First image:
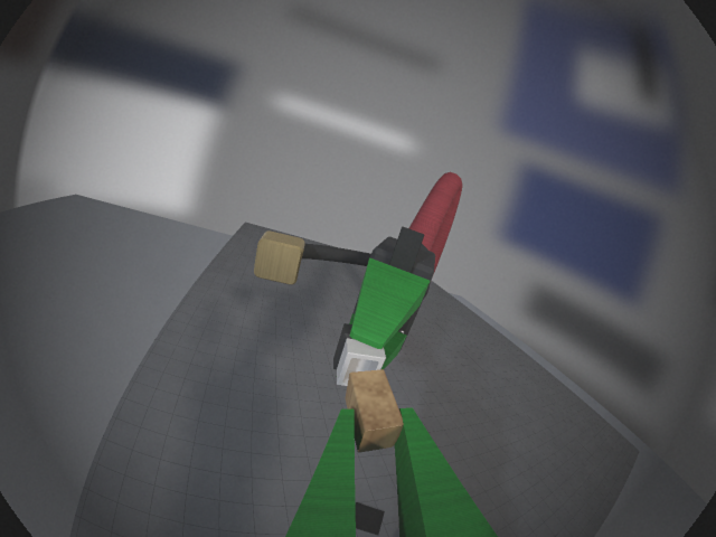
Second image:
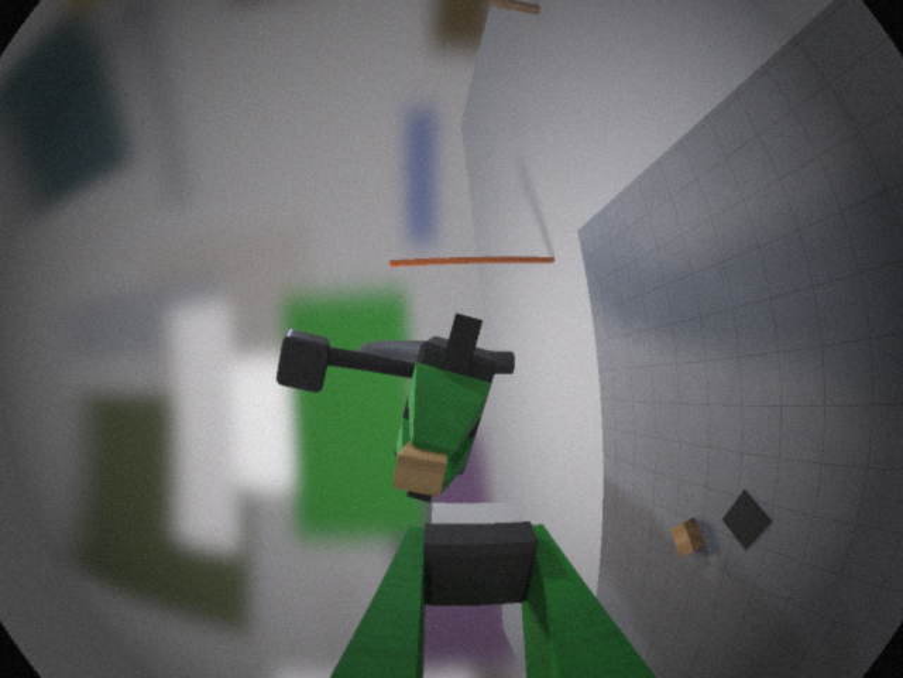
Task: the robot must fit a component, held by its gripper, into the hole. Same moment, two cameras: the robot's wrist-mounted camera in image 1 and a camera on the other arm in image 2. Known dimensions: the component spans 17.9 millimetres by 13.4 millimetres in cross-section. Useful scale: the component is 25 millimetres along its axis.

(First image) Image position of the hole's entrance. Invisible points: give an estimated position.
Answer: [360, 372]
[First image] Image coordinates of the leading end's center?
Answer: [363, 385]
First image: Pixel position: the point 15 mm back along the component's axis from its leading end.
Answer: [373, 417]
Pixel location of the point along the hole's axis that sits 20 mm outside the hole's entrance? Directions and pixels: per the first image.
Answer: [363, 403]
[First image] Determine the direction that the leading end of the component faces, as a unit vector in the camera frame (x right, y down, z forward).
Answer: [-0.21, -0.46, 0.86]
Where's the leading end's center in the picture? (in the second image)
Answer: [418, 476]
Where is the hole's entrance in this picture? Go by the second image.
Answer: [472, 528]
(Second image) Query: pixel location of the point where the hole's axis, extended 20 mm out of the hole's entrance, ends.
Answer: [468, 496]
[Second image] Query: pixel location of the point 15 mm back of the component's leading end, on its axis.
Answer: [423, 465]
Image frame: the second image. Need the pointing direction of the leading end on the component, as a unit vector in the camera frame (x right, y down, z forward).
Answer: [-0.02, -0.11, -0.99]
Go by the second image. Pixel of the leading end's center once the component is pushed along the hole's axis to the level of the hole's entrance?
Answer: [412, 512]
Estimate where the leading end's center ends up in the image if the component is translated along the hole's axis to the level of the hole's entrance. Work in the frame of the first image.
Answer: [359, 345]
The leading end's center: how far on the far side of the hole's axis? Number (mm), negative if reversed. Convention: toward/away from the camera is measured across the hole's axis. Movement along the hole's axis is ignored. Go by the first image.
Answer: -18.6
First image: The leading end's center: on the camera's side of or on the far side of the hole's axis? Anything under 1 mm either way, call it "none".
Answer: camera's side
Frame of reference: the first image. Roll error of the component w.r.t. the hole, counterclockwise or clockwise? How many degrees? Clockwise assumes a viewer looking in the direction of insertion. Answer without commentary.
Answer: 9° counterclockwise
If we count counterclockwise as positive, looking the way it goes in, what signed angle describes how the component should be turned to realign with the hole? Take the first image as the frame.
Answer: -9°
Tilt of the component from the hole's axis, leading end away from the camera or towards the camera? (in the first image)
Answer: towards
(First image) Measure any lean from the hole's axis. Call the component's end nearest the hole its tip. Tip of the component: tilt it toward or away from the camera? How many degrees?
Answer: Away, 6°
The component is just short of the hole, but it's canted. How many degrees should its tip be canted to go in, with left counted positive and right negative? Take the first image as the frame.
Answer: -8°
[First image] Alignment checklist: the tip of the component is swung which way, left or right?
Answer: left
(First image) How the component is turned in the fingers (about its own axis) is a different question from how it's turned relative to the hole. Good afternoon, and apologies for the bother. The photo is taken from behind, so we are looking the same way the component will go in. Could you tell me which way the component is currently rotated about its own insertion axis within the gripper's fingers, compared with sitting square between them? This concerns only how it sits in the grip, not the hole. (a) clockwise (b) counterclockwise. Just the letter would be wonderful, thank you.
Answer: a
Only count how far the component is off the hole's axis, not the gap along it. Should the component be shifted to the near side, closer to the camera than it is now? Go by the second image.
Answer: No
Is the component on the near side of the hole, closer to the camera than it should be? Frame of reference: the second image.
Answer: Yes
